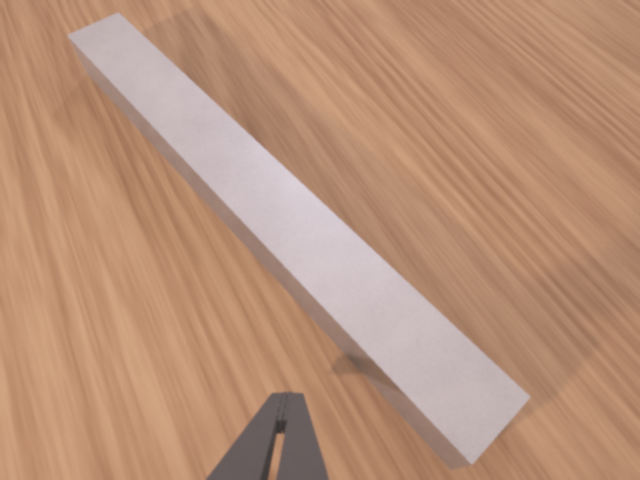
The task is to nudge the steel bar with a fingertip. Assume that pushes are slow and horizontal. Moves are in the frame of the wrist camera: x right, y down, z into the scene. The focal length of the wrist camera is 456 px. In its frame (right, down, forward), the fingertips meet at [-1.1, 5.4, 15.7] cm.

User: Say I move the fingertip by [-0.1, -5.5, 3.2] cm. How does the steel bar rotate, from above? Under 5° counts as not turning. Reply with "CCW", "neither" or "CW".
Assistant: CCW

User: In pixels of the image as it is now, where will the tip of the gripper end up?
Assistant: [291, 239]
